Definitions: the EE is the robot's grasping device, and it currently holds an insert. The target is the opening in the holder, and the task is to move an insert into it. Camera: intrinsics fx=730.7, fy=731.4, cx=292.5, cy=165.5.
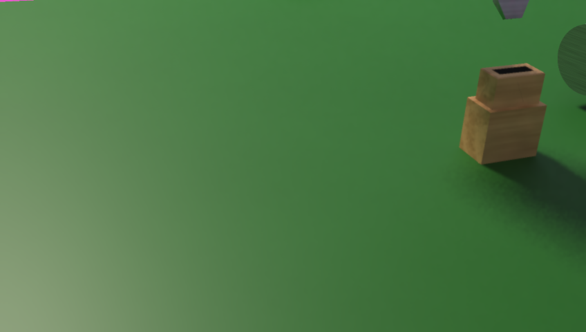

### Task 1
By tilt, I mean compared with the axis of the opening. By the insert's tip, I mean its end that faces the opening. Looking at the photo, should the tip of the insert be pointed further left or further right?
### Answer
It should be pointed further left.

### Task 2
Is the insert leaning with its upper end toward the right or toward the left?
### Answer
Its upper end is leaning toward the left.

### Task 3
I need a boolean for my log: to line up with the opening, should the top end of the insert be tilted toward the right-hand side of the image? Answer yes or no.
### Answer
yes

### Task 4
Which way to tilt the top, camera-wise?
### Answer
Toward the camera.

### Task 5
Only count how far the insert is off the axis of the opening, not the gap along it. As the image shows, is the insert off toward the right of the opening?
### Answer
No
